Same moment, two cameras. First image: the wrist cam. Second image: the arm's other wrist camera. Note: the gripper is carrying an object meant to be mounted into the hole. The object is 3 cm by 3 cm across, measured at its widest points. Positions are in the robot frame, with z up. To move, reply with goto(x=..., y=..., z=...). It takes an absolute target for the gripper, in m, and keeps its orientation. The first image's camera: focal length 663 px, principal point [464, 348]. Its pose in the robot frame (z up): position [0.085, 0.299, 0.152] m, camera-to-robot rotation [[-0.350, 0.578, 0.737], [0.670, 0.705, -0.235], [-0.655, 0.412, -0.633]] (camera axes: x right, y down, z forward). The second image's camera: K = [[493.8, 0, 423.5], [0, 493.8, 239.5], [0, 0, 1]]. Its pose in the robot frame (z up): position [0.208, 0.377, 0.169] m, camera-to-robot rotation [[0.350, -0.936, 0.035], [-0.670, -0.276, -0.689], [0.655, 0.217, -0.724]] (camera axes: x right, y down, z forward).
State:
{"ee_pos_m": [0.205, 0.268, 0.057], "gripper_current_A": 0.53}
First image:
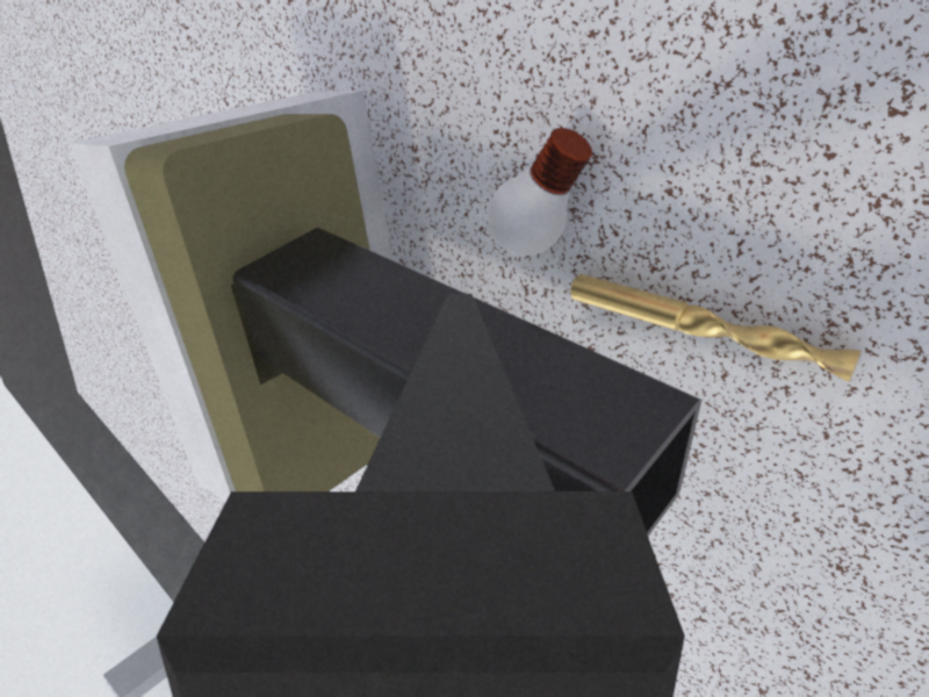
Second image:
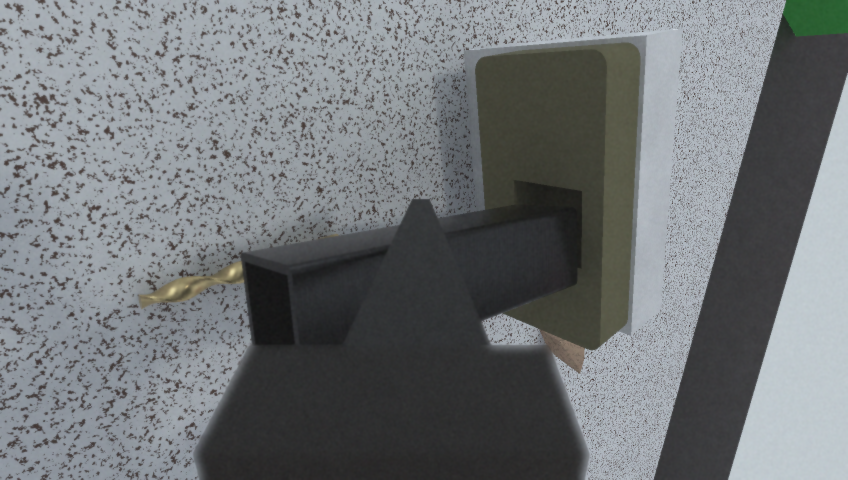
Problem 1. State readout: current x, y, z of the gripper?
[0.205, 0.268, 0.057]
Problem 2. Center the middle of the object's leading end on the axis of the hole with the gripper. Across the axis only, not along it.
goto(x=0.211, y=0.272, z=0.057)
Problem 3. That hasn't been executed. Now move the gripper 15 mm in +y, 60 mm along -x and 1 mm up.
goto(x=0.145, y=0.283, z=0.058)
